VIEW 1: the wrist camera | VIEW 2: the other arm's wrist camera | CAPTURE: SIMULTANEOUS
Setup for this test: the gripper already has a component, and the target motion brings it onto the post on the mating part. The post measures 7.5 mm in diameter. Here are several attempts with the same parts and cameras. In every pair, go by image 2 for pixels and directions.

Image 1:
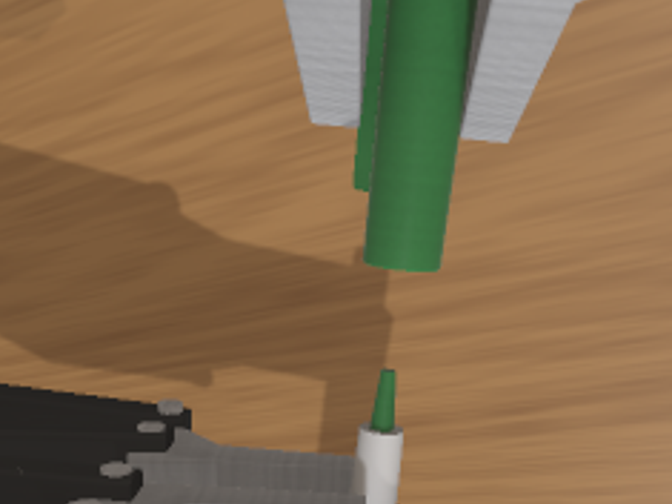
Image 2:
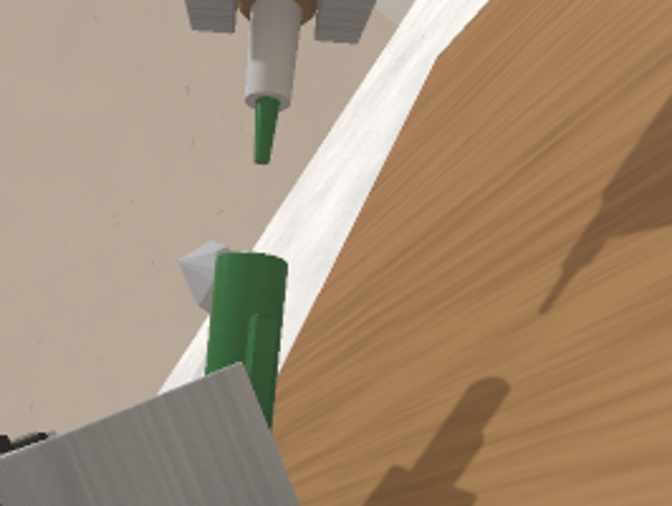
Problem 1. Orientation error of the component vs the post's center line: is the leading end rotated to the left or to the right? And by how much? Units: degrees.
0°
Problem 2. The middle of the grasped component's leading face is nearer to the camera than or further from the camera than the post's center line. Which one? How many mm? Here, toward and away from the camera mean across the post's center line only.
0 mm
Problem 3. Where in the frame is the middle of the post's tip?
(261, 162)
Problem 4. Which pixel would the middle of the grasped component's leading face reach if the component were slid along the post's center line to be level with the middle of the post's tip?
(261, 162)

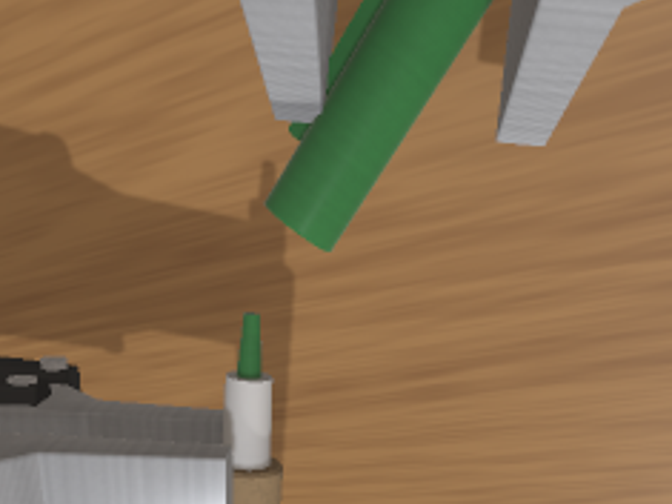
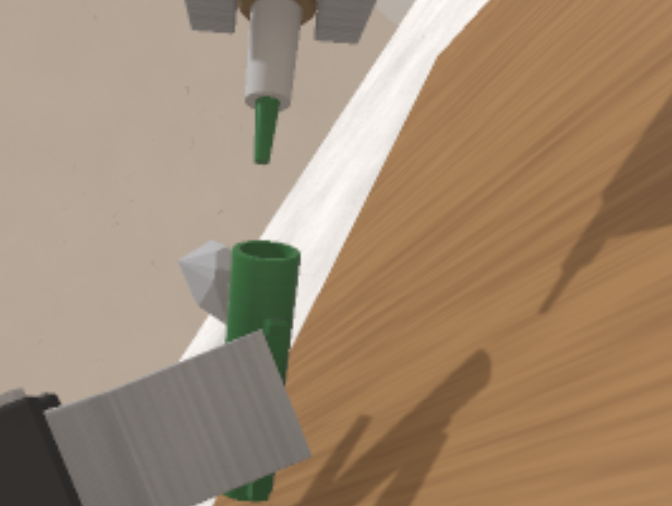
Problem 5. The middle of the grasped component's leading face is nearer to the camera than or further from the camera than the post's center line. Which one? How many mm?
further, 5 mm
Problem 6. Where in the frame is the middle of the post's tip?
(261, 162)
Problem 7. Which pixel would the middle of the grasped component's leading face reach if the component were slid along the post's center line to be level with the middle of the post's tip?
(273, 175)

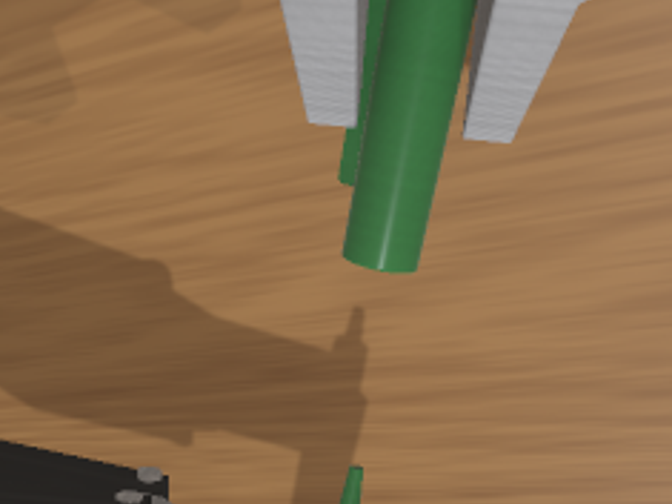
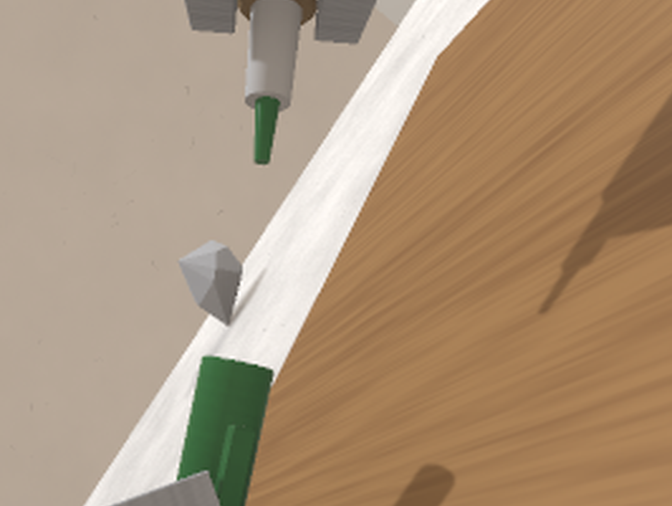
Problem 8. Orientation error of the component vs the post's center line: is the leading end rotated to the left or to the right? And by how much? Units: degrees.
right, 6°
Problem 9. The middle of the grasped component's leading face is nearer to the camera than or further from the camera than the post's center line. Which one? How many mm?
nearer, 2 mm
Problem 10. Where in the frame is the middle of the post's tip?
(261, 162)
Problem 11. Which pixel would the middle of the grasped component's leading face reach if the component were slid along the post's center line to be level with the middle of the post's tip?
(258, 156)

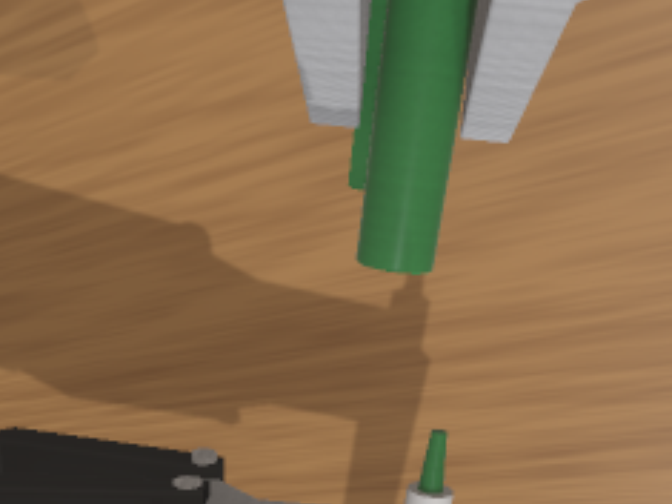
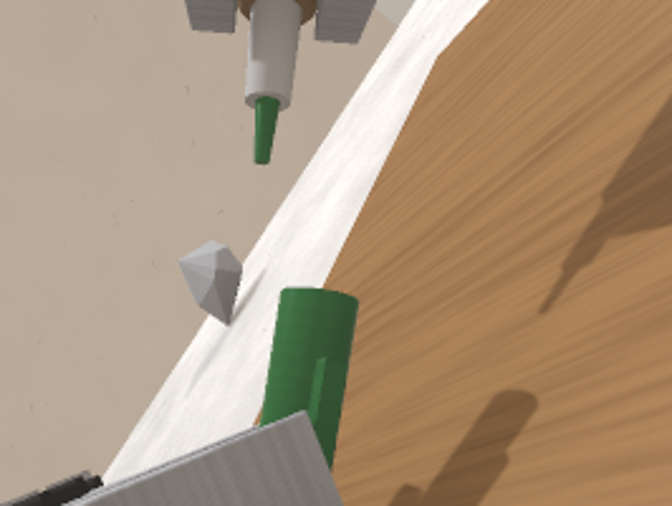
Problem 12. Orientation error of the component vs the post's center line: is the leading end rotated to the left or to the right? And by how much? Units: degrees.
right, 3°
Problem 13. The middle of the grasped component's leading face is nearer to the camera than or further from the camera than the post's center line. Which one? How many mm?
nearer, 8 mm
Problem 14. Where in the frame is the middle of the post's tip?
(261, 162)
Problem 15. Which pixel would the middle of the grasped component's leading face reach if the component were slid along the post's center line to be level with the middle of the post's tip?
(335, 146)

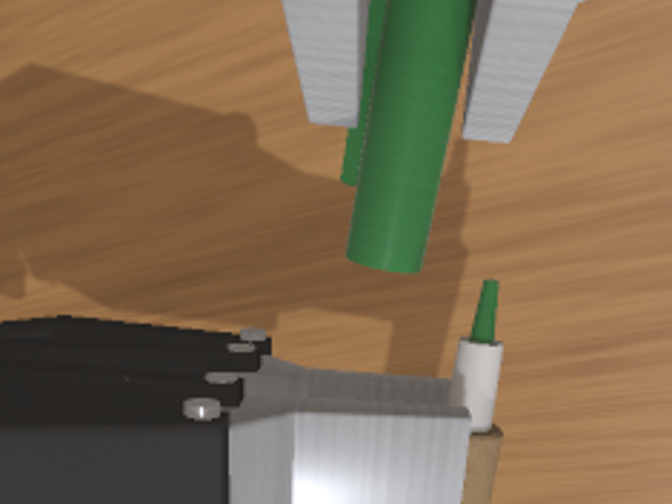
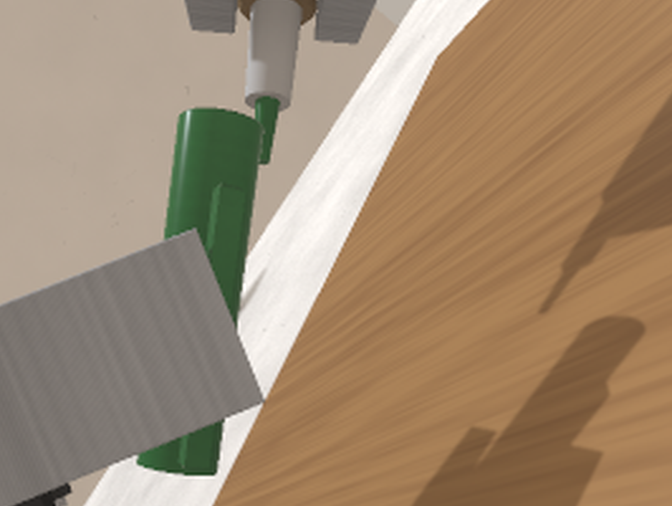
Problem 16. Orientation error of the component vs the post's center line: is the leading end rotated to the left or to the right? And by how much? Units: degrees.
right, 2°
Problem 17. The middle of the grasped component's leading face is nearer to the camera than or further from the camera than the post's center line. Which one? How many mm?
nearer, 16 mm
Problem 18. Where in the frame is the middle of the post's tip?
(261, 162)
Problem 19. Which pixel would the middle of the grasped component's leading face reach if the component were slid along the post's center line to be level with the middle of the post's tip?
(222, 112)

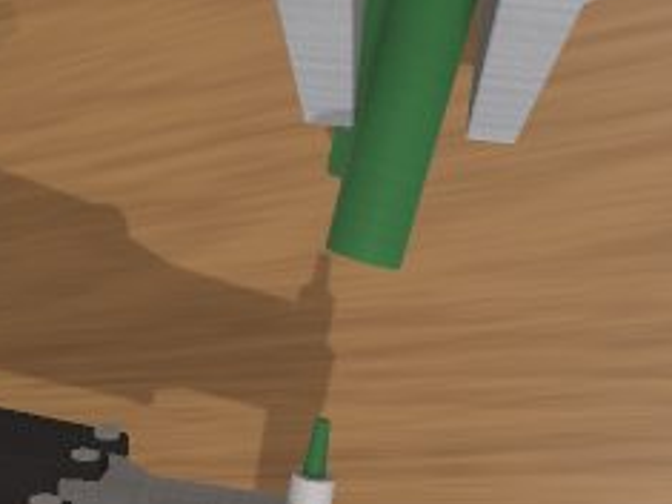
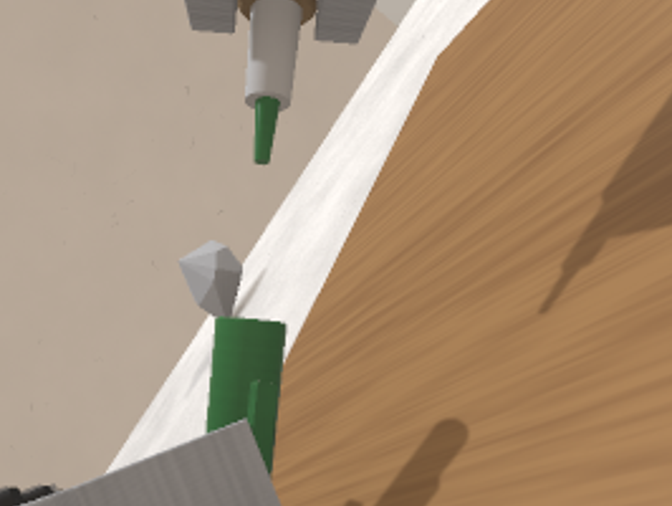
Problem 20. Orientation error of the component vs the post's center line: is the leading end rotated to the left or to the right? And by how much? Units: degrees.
0°
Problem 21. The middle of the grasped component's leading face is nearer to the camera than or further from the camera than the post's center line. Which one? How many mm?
further, 2 mm
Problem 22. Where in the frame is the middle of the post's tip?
(261, 162)
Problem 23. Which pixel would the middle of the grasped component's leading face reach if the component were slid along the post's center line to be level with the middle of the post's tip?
(266, 166)
